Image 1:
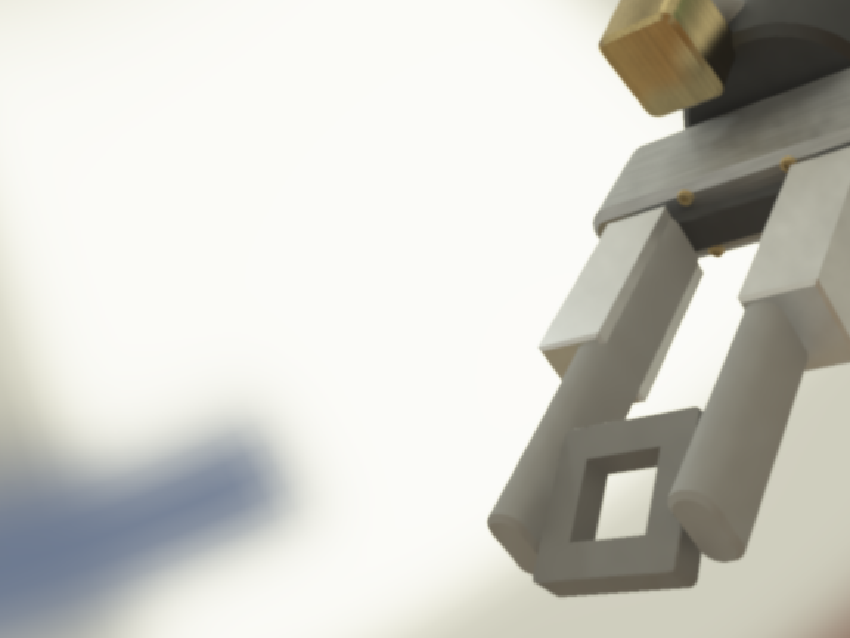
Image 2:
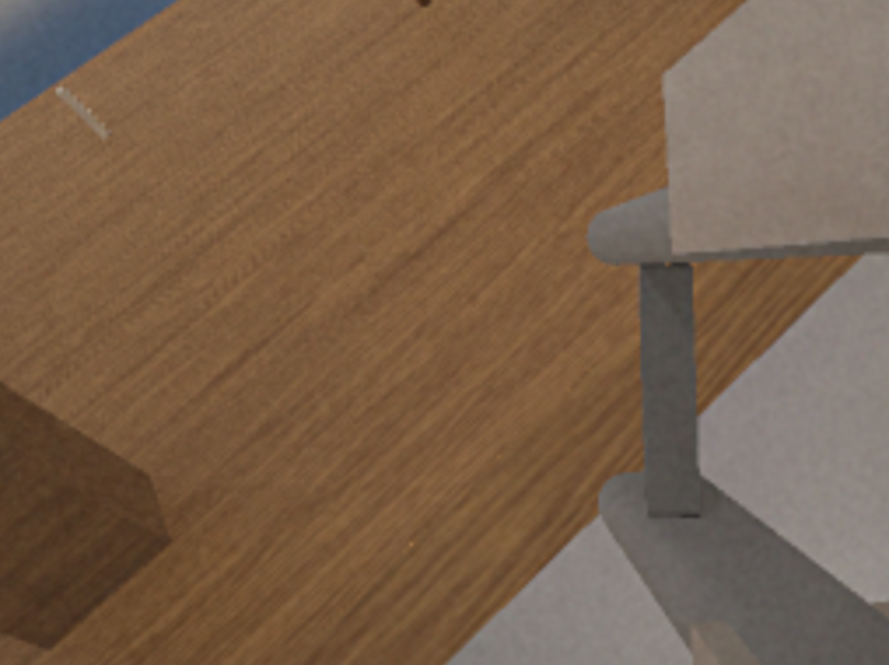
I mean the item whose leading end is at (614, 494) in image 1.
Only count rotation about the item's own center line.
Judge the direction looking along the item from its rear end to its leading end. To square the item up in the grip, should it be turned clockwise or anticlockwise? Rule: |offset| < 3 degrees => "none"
none
